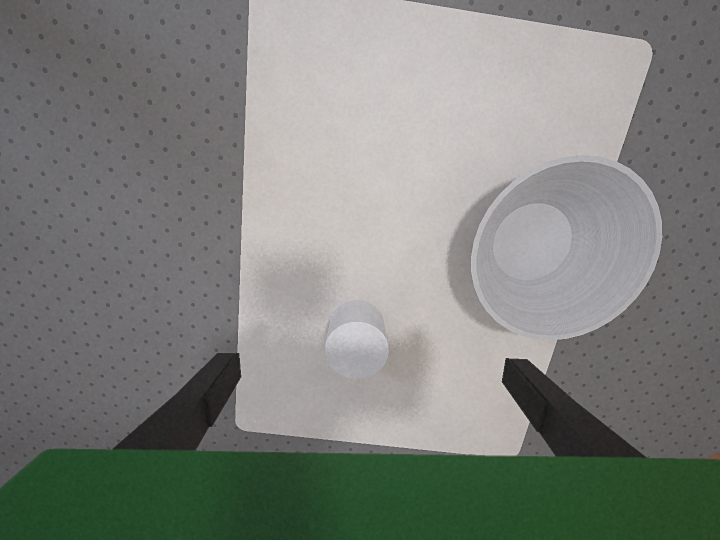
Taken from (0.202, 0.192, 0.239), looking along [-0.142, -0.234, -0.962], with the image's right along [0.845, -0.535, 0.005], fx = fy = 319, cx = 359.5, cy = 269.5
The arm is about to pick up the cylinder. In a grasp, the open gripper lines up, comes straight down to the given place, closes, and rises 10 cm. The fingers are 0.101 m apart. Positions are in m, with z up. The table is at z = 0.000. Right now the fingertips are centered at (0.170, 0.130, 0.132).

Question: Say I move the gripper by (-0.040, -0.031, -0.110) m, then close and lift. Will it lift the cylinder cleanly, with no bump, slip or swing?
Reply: Yes.

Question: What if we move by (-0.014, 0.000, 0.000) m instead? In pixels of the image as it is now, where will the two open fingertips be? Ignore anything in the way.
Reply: (212, 381) and (470, 386)

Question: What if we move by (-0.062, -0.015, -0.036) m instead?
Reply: (189, 403) and (380, 406)

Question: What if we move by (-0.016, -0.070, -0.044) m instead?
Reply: (322, 425) and (497, 428)

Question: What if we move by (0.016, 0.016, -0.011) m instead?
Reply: (257, 301) and (509, 307)

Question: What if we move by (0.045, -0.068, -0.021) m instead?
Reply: (420, 402) and (630, 406)

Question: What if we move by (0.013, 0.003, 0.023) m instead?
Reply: (242, 380) and (571, 386)

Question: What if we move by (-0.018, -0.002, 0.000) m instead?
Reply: (207, 389) and (464, 393)

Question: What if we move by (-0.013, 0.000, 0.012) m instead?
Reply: (199, 401) and (484, 406)
